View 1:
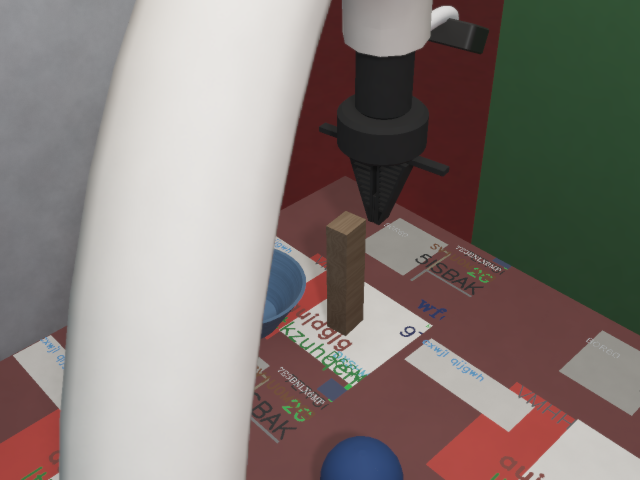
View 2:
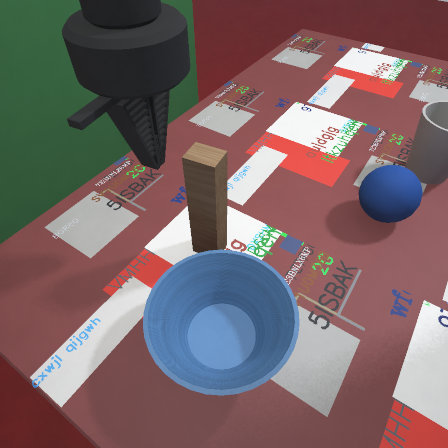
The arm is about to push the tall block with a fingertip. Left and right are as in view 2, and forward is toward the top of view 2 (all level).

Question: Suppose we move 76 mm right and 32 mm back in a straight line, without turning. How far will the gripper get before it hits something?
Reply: About 29 mm
